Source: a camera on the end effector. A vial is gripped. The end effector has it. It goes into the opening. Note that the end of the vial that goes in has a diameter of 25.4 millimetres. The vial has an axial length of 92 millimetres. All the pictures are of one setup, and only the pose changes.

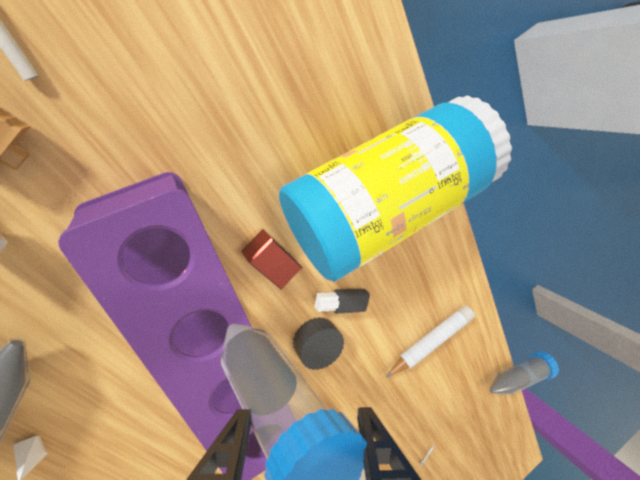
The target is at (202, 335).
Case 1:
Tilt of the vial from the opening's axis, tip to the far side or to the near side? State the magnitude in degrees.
2° to the far side
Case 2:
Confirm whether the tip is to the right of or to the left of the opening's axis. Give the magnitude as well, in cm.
1.55 cm right
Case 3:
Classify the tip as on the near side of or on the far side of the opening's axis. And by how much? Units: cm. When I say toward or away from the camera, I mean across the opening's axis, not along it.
0.59 cm to the near side
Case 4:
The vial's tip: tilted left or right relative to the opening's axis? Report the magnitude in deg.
6° left
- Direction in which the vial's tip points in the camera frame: [-0.50, -0.28, 0.82]
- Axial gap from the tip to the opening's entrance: 1.22 cm

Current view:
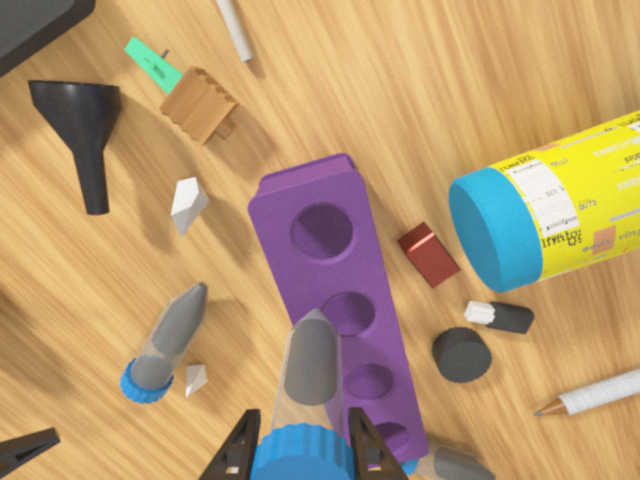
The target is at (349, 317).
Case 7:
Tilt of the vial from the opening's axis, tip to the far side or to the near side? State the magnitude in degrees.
1° to the far side
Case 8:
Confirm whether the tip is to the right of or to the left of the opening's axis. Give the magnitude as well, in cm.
1.76 cm left
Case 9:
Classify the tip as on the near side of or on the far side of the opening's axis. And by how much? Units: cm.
0.49 cm to the near side
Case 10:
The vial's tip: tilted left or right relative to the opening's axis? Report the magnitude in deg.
3° right
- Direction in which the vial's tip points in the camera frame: [0.03, -0.38, 0.92]
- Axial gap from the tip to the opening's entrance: 0.08 cm

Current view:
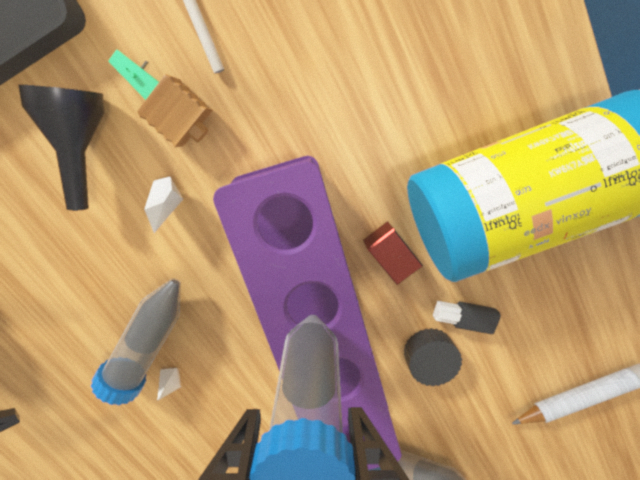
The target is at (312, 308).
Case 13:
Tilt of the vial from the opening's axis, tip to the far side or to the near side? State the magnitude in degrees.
2° to the near side
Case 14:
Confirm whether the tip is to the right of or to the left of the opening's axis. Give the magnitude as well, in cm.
0.01 cm left
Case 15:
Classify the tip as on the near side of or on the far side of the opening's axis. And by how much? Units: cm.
0.23 cm to the far side
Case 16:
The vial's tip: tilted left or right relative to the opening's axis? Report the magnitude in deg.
2° right
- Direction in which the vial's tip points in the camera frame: [0.01, -0.33, 0.95]
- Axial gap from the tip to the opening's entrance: 0.89 cm

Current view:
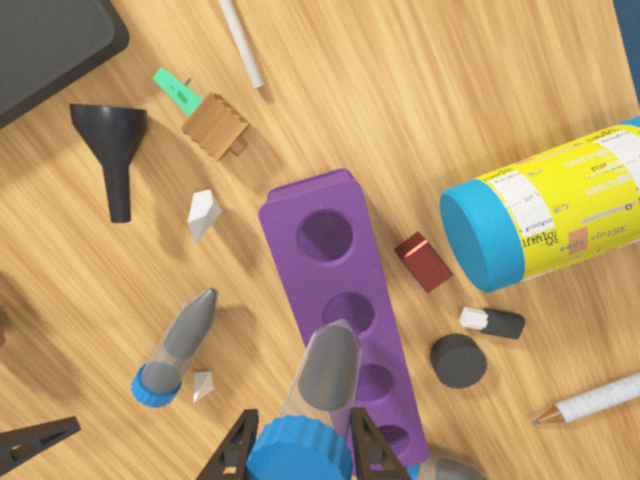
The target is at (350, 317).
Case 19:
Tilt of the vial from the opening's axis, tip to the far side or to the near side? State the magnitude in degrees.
4° to the far side
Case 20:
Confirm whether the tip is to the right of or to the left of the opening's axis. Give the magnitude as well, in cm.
0.47 cm left
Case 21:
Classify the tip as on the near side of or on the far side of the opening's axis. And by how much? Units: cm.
0.61 cm to the near side
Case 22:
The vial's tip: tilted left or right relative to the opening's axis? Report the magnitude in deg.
13° right
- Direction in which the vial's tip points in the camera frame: [0.21, -0.29, 0.93]
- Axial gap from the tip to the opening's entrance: 1.54 cm

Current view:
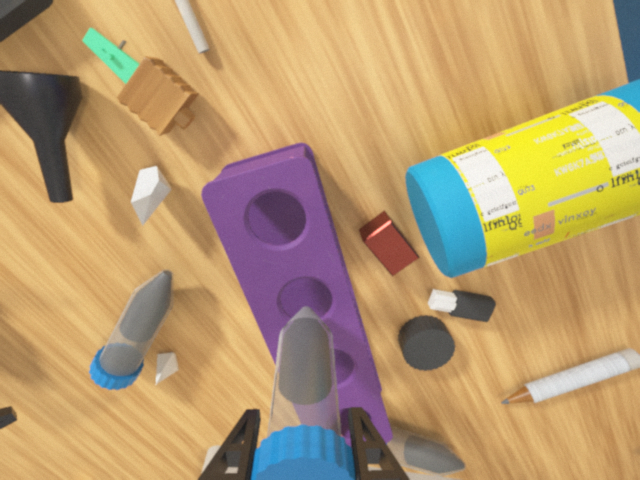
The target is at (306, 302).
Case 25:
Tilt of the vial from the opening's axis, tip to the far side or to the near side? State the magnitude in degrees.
0°
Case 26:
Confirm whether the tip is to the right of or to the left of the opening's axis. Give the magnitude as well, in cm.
0.00 cm
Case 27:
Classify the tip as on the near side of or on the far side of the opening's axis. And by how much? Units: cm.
0.00 cm
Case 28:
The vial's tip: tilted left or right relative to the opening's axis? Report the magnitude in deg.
0°
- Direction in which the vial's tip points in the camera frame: [-0.02, -0.40, 0.92]
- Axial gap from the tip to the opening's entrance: 0.85 cm

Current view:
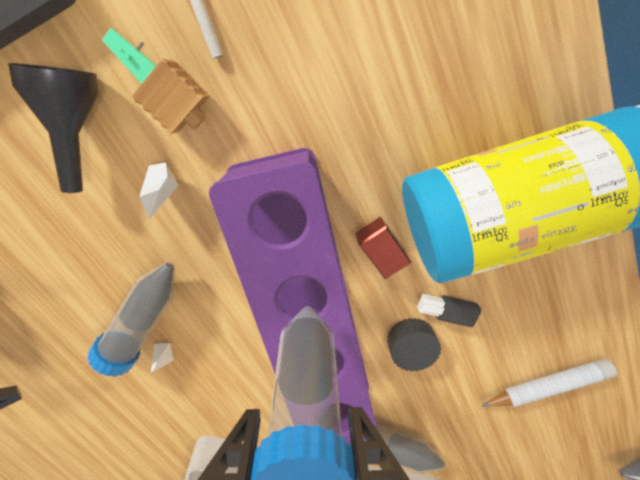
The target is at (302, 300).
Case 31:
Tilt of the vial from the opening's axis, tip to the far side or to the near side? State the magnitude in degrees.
0°
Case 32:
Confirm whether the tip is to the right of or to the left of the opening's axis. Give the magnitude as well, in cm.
0.31 cm right
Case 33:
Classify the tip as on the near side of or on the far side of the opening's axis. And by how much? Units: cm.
0.45 cm to the near side
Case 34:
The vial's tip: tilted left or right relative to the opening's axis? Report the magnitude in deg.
0°
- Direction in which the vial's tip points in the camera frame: [-0.02, -0.40, 0.92]
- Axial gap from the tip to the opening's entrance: 1.76 cm

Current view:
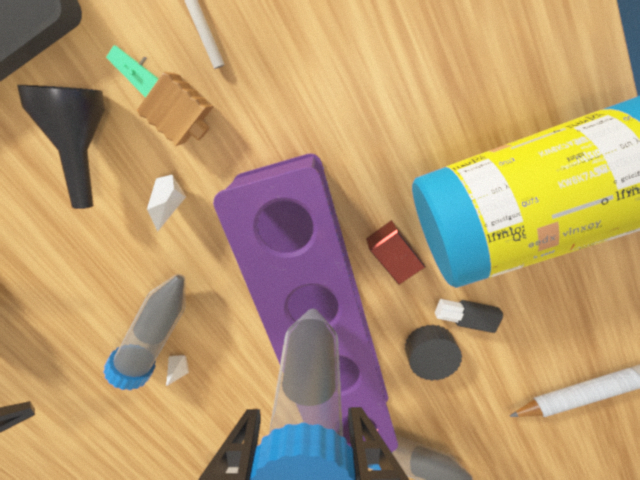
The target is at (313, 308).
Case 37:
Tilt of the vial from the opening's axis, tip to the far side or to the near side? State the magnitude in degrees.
0°
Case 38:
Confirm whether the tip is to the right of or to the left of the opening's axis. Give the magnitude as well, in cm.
0.01 cm right
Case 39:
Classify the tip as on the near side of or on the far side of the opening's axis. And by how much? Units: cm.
0.42 cm to the near side
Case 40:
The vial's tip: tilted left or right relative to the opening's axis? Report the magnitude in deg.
0°
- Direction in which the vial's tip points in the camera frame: [0.02, -0.38, 0.93]
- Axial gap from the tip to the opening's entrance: 1.09 cm

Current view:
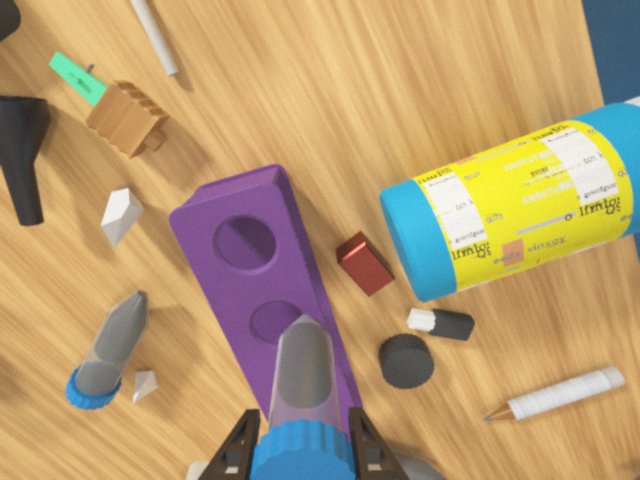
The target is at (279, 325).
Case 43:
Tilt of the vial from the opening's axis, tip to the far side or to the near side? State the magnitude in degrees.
4° to the far side
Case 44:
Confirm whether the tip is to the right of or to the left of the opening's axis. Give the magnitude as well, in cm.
1.41 cm right
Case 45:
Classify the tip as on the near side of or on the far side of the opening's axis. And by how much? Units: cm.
0.73 cm to the near side
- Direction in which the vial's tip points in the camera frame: [-0.03, -0.33, 0.94]
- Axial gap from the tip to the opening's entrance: 0.26 cm
